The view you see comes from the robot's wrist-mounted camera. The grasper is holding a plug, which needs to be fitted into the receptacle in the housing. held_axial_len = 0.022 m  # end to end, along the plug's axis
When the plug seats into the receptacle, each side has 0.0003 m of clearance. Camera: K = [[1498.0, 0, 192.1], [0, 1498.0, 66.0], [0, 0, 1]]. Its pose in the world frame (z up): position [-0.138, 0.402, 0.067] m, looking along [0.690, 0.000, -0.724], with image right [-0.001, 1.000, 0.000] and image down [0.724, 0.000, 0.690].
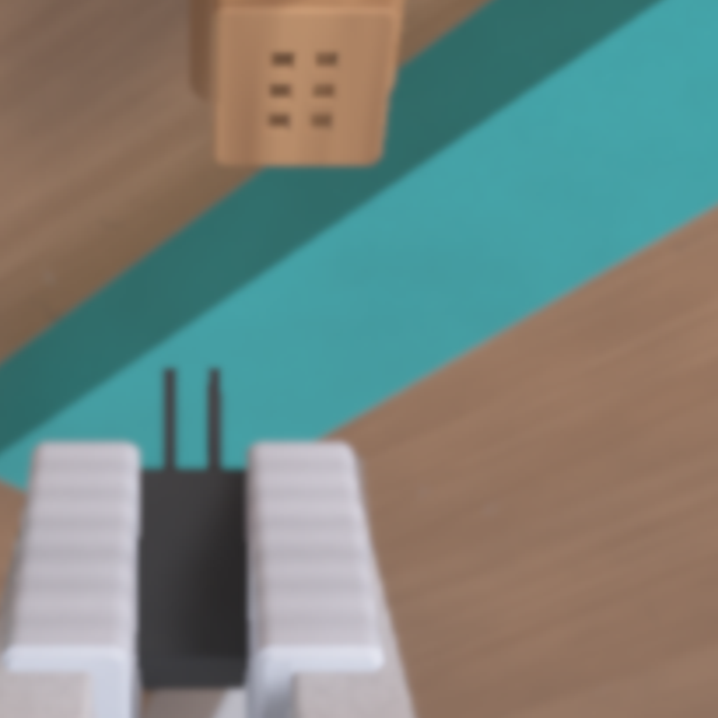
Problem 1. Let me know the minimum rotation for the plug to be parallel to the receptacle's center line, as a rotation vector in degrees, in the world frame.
[0, -13, 0]
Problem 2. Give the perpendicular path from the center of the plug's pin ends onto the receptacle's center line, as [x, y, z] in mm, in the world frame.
[-16.7, 8.9, 0.0]
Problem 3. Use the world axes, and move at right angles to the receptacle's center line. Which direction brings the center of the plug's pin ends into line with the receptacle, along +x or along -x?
-x
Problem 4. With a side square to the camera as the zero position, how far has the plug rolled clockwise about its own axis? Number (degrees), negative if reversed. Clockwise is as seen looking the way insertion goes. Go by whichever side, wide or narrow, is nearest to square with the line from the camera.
0
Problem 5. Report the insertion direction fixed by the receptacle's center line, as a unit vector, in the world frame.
[0.00, 0.00, -1.00]
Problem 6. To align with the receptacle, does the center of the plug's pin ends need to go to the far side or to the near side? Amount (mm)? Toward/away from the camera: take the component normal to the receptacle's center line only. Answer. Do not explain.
Near side, 16.3 mm
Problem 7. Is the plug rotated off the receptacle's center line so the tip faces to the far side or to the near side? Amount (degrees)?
Near side, 13 degrees
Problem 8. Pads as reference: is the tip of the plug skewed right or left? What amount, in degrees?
0 degrees
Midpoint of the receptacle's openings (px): (301, 92)
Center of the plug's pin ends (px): (192, 386)
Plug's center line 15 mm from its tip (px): (192, 576)
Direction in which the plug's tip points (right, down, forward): [0.00, -0.83, 0.55]
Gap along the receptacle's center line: 16.9 mm
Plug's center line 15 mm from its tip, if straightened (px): (192, 558)
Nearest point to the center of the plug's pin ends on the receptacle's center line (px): (313, 254)
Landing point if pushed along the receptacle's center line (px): (192, 226)
